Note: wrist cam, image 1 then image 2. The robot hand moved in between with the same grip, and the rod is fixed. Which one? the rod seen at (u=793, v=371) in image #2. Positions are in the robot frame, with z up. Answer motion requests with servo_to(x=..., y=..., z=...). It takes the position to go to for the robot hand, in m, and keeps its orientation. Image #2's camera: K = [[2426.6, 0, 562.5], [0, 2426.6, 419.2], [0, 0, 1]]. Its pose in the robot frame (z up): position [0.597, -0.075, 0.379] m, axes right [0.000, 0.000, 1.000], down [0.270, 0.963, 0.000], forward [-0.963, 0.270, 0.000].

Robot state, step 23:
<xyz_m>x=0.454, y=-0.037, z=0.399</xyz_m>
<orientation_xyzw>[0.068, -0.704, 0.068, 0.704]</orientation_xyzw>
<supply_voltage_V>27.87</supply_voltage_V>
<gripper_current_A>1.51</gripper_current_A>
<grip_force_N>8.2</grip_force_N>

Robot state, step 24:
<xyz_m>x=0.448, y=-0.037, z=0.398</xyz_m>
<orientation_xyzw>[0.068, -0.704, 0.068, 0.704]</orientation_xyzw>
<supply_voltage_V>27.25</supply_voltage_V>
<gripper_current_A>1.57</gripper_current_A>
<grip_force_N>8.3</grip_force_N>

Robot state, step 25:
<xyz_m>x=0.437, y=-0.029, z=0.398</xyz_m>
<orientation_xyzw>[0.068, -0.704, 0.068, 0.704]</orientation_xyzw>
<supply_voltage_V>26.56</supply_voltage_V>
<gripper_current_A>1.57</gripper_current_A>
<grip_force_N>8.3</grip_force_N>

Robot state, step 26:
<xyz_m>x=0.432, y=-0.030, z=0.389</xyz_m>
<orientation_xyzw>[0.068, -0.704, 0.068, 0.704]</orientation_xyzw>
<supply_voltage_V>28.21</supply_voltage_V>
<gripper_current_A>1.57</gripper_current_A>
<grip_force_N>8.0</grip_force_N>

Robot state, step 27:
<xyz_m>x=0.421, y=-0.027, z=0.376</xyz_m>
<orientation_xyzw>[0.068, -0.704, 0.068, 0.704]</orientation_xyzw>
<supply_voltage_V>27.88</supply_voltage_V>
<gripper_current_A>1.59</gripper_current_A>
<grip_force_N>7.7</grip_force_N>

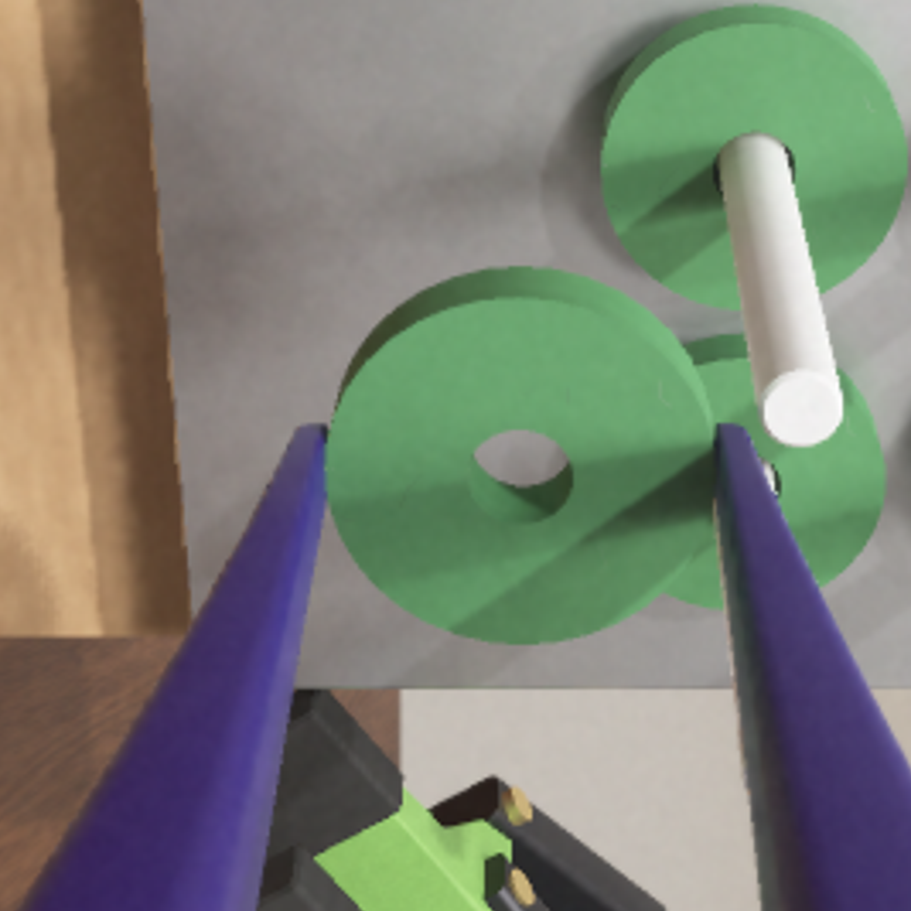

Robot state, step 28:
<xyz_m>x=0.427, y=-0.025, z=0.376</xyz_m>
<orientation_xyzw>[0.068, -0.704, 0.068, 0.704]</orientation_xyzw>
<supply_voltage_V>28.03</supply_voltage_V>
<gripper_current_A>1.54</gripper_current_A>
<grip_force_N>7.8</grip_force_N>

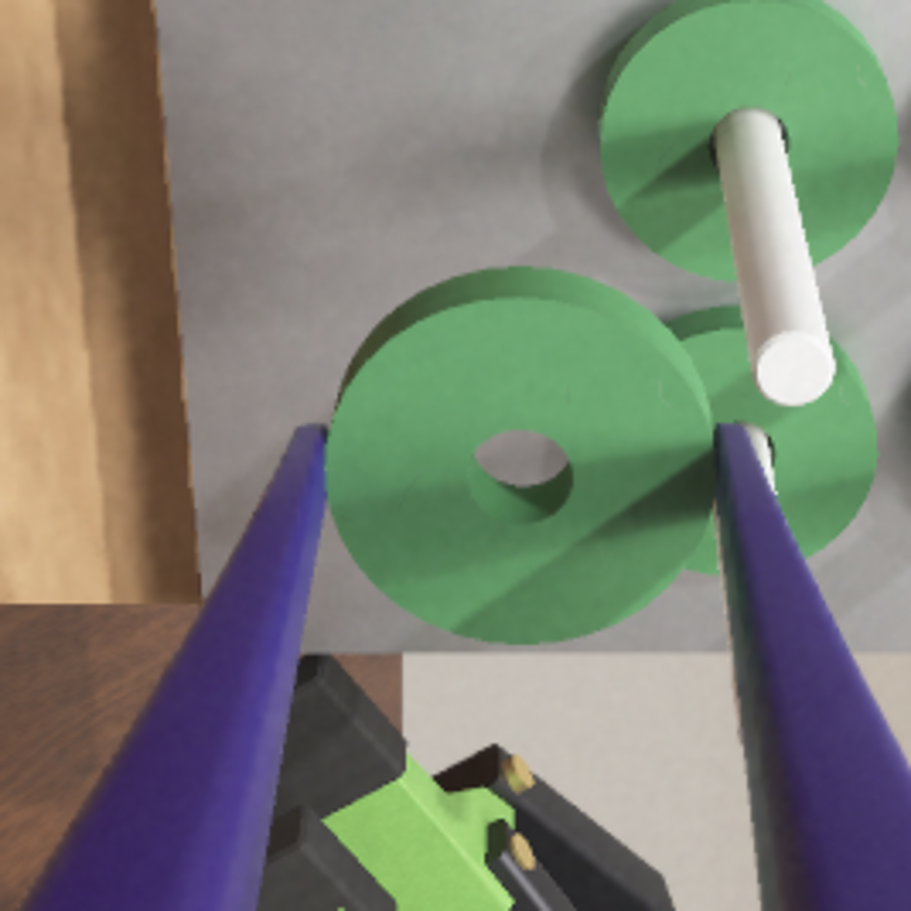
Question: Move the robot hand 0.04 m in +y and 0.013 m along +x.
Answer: servo_to(x=0.440, y=0.015, z=0.376)
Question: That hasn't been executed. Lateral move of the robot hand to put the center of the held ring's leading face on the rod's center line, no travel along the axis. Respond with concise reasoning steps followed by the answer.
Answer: Now at x=0.427, y=-0.025, z=0.376
Move by x=0.000, y=-0.002, z=0.020
x: 0.427 + 0.000 = 0.427
y: -0.025 - 0.002 = -0.027
z: 0.376 + 0.020 = 0.396
So: servo_to(x=0.427, y=-0.027, z=0.396)
